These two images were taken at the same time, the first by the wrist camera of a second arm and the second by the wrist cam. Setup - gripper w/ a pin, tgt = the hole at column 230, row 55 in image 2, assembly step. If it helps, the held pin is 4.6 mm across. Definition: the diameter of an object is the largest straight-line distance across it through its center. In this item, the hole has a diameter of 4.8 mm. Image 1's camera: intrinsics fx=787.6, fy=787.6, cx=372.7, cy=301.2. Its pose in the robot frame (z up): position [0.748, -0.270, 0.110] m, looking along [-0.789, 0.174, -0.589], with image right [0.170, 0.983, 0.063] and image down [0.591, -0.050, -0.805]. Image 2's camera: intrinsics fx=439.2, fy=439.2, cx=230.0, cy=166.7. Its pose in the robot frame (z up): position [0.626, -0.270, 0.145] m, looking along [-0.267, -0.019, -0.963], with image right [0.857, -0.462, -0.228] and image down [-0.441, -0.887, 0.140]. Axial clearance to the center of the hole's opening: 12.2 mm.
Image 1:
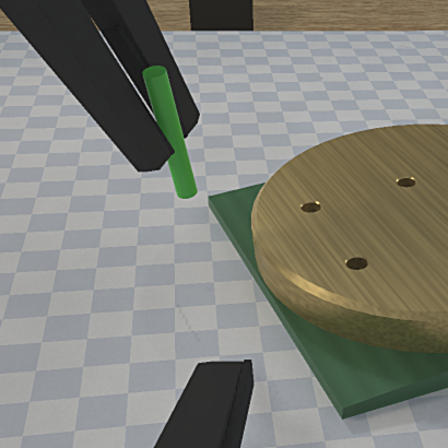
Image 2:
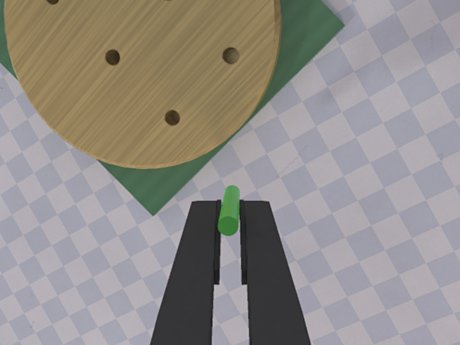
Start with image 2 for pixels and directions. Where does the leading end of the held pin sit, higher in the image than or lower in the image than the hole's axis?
Lower

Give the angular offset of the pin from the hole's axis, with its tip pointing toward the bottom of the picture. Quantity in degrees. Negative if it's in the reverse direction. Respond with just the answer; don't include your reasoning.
+1
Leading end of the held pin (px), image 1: (187, 192)
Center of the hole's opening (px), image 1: (356, 262)
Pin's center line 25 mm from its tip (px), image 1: (160, 92)
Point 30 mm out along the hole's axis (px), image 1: (353, 138)
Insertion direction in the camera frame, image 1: [0.01, 0.78, 0.62]
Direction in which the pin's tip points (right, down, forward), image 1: [0.05, 0.69, 0.72]
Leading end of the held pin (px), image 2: (232, 192)
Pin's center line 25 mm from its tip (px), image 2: (229, 219)
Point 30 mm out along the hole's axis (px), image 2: (208, 49)
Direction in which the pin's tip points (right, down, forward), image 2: [0.03, -0.19, 0.98]
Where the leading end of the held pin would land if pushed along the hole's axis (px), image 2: (238, 182)
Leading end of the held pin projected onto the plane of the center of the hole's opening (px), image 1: (195, 238)

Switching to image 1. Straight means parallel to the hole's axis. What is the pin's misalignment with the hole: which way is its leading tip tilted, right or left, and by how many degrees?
Right, 3 degrees

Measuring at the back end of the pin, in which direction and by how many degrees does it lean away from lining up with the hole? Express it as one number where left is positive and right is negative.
+3°
